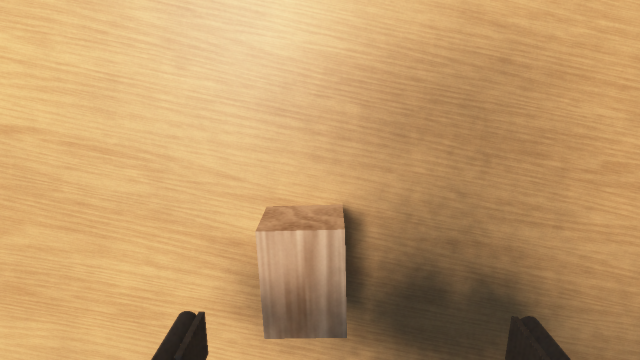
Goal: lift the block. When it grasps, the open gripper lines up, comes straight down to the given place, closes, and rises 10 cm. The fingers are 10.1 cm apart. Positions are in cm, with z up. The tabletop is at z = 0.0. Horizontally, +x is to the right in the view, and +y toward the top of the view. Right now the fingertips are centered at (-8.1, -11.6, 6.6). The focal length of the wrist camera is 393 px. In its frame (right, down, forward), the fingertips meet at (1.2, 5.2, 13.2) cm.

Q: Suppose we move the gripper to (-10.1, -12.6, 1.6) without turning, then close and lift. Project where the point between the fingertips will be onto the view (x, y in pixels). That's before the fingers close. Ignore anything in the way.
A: (304, 282)

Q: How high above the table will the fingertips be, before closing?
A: 1.6 cm

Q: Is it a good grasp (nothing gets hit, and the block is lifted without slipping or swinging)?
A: Yes.

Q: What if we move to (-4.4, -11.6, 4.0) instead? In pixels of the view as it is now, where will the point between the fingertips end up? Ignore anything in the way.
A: (445, 293)

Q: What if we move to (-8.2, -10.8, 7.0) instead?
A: (353, 321)

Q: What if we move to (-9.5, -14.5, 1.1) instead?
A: (319, 312)

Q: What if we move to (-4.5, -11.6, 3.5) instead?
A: (440, 287)

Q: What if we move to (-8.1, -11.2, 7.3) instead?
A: (357, 337)
